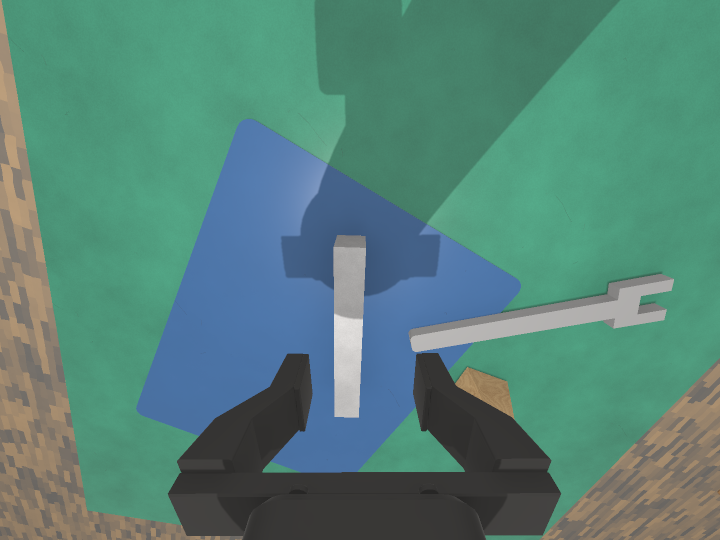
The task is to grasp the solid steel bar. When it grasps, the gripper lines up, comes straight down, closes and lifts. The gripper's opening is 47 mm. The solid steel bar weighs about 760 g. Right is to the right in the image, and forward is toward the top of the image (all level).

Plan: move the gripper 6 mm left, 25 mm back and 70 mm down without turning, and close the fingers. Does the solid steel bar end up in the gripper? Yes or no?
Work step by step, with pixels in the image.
Open fingertips: (322, 330) and (386, 330)
Their height above the table: 33 mm
Way in: clear.
Between the pads: nothing. They close 4 mm short of it.
Answer: No
